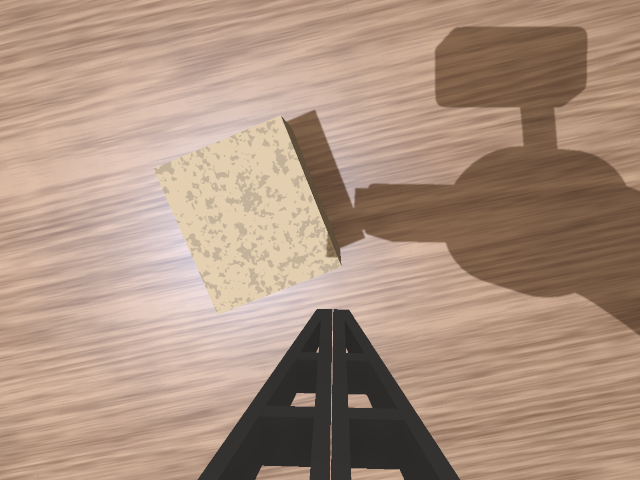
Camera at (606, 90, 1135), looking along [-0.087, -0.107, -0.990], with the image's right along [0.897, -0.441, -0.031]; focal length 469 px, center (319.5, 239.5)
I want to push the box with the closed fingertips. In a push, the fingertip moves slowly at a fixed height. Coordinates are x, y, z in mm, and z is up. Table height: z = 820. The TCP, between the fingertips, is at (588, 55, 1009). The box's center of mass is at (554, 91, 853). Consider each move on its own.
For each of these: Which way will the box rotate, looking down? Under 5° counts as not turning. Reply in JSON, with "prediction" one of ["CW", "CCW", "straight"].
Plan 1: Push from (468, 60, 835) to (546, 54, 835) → {"prediction": "CCW"}
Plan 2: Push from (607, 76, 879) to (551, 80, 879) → {"prediction": "CW"}
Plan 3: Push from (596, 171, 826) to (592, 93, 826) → {"prediction": "CW"}
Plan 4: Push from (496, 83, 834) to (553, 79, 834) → {"prediction": "CCW"}
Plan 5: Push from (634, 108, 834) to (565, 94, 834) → {"prediction": "straight"}
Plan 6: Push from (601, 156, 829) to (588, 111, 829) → {"prediction": "CW"}
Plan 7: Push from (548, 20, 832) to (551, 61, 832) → {"prediction": "straight"}
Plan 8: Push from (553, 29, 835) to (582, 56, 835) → {"prediction": "CCW"}
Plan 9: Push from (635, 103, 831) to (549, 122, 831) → {"prediction": "CCW"}
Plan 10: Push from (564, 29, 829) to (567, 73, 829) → {"prediction": "CCW"}
